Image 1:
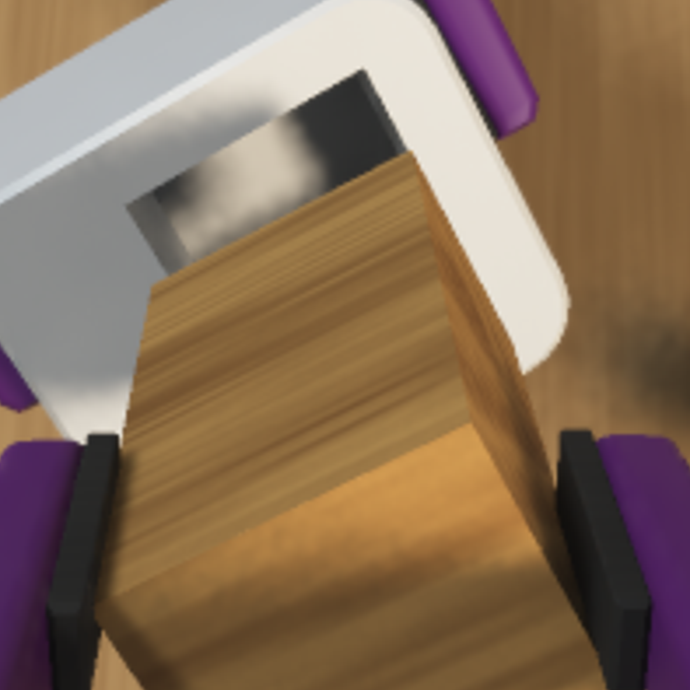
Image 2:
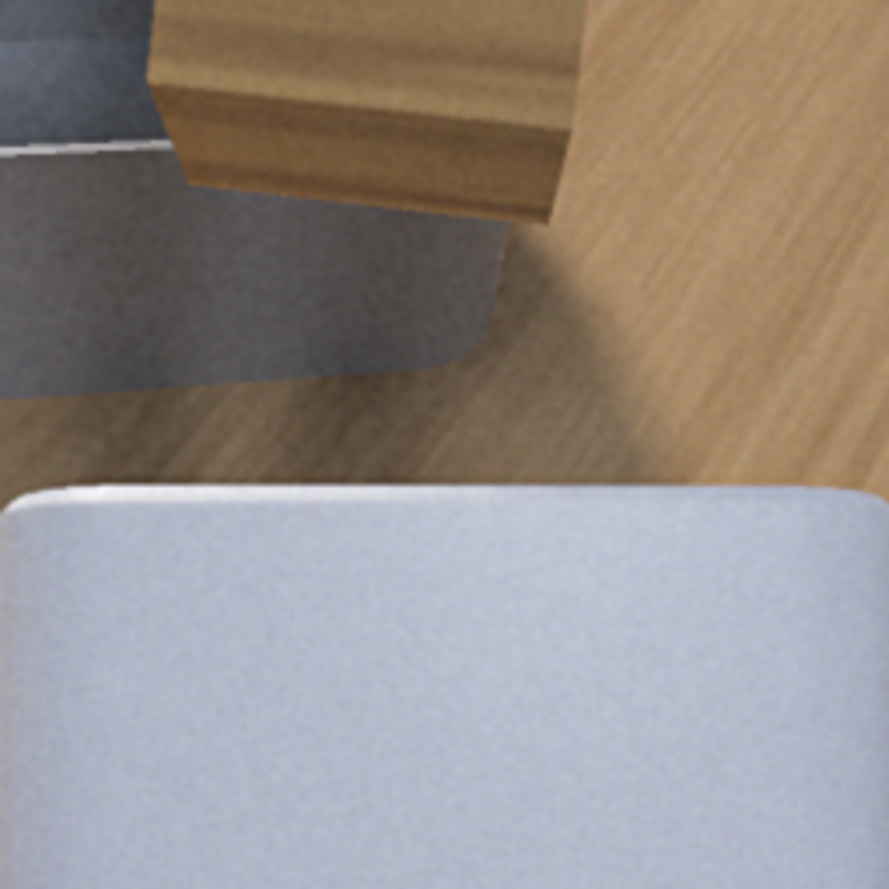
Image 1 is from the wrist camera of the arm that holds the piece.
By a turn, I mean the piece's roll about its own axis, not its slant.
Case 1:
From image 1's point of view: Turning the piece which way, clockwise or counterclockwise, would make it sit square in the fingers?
clockwise

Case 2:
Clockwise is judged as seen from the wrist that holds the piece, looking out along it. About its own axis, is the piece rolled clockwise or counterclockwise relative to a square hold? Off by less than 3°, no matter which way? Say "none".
counterclockwise
